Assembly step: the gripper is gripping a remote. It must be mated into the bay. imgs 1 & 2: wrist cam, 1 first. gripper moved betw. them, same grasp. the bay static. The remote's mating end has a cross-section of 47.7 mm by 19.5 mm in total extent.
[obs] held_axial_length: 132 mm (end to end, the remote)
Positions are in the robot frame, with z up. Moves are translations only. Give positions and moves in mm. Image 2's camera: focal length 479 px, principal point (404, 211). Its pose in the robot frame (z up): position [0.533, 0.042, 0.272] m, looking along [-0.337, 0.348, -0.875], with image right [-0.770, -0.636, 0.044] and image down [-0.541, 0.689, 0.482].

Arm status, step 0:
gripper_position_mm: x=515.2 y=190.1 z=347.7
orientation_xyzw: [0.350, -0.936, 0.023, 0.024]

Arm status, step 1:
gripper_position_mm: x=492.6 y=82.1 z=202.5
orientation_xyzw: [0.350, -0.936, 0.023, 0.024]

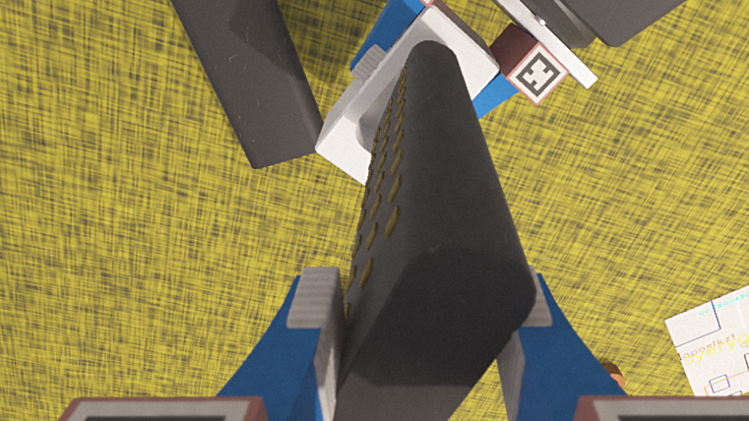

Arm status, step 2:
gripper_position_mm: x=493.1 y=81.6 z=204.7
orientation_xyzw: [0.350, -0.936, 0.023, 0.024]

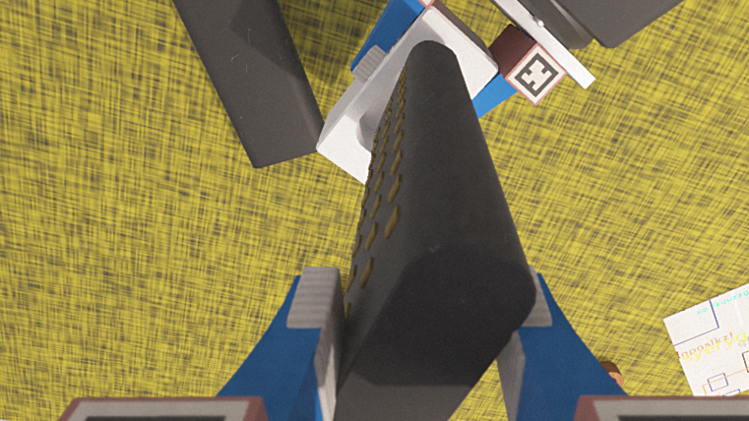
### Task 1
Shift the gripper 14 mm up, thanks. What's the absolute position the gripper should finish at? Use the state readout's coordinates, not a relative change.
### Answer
x=493.1 y=81.6 z=218.7
